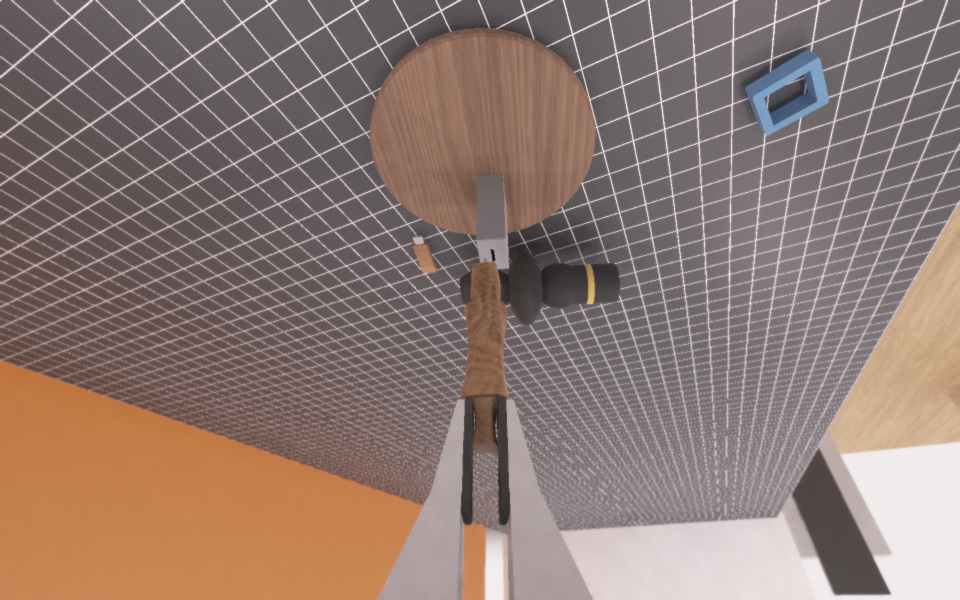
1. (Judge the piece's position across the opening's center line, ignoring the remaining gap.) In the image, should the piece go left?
No
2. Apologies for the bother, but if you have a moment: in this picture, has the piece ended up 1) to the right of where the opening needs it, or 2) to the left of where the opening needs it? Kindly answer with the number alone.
2
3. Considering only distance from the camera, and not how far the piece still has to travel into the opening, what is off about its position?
It is too close to the camera
